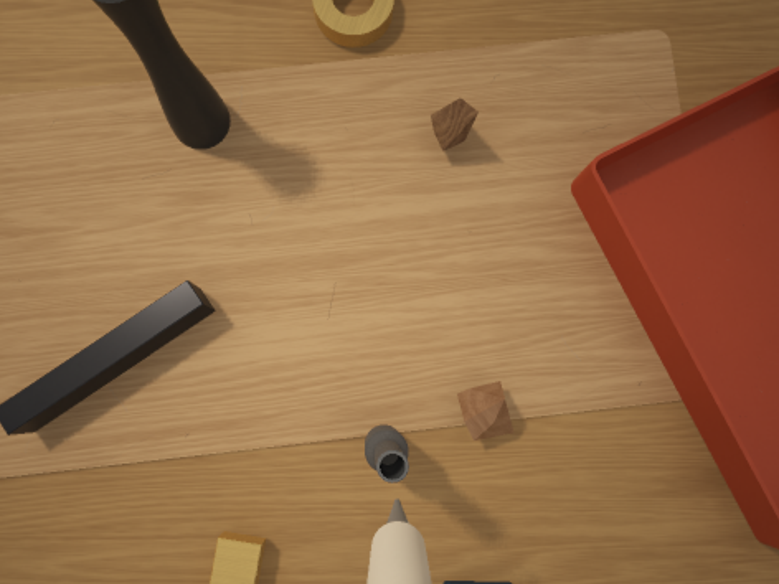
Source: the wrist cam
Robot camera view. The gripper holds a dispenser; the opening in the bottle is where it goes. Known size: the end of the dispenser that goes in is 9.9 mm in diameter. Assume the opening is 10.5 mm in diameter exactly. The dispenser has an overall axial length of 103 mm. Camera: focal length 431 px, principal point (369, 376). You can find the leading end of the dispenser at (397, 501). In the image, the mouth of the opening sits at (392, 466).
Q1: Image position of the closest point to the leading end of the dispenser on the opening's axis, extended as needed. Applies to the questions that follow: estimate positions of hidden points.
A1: (396, 475)
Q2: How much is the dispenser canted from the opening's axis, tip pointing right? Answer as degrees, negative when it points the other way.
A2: 4
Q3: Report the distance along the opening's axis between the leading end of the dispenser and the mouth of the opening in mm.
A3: Unclear from nearly end-on: about 6 to 25 mm. A look from the side would settle it.
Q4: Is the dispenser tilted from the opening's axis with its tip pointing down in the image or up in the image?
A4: Up
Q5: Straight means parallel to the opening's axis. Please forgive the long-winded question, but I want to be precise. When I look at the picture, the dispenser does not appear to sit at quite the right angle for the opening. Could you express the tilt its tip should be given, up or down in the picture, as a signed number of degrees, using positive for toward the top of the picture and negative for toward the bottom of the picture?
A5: -5°
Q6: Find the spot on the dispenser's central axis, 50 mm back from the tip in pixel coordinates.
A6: (398, 567)
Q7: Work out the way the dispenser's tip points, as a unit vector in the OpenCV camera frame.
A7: [0.06, -0.03, 1.00]
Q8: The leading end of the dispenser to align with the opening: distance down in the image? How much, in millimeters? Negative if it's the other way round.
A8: -9.1
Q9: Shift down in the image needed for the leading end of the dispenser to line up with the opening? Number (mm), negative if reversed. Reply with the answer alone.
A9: -9.1
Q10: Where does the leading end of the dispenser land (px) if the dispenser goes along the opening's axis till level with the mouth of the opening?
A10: (393, 489)
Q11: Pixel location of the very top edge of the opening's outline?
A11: (392, 453)
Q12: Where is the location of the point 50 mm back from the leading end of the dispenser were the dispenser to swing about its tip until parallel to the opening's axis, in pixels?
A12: (412, 551)
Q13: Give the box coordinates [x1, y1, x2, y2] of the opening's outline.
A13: [379, 453, 405, 479]
